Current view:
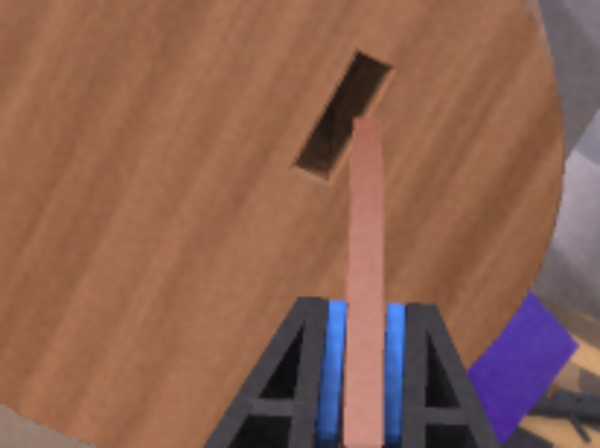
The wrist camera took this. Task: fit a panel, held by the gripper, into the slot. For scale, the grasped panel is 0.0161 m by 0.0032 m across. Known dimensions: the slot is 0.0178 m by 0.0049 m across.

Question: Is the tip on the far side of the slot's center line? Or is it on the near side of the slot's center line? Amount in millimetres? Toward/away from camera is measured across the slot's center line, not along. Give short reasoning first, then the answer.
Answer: Tip at x=364, y=179, slot at x=343, y=119
Gap along the axis ≈ 18.8 mm
Pushed straight in, it lands at x=367, y=116
Its miss has a component of 4.4 px to the near side
Scale that way ≈ 7.24 px/mm
Offset = 4.4 / 7.24 = 0.6 mm
Final answer: Near side, 0.6 mm
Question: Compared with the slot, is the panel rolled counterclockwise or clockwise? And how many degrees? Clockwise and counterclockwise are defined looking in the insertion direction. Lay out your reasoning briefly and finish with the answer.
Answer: Across its tip, its midline runs from x=350, y=178 to x=377, y=180
Matched to the slot, that would run from x=351, y=173 to x=376, y=184
So it's rolled about 24° counterclockwise
Final answer: Counterclockwise, 24 degrees
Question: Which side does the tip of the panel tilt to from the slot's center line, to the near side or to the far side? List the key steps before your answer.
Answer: If it were straight, the panel would be seen about 25° from end-on
It's seen about 28° from end-on
Its back end leans 28 - 25 = 3° to the far side, so its tip points to the near side
Final answer: Near side
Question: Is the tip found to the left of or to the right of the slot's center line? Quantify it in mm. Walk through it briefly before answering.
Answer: Tip at x=364, y=179, slot at x=343, y=119
Gap along the axis ≈ 18.8 mm
Pushed straight in, it lands at x=367, y=116
Its miss has a component of 23.9 px right
Scale that way ≈ 7.95 px/mm
Offset = 23.9 / 7.95 = 3.0 mm
Final answer: Right, 3.0 mm
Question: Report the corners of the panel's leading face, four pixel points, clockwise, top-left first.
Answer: x=353, y=116, x=382, y=118, x=373, y=239, x=346, y=238
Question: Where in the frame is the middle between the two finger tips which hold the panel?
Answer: x=363, y=359
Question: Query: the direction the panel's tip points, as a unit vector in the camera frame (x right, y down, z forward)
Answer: [-0.11, -0.46, 0.88]
